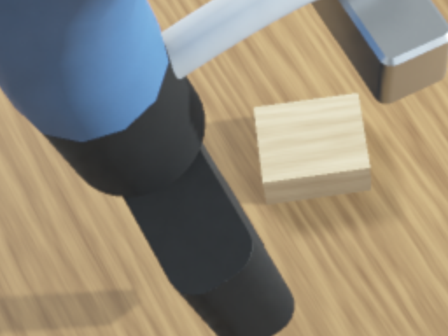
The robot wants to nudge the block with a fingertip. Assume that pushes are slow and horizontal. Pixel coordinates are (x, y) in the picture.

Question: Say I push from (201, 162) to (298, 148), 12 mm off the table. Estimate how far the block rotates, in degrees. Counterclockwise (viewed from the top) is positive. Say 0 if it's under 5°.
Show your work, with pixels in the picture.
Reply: In the picture, it goes mostly right.
The center of mass is at (312, 148).
The push's line passes through the center of mass.
Pushing right, through the center of mass, slides it with almost no turn.
Answer: 0
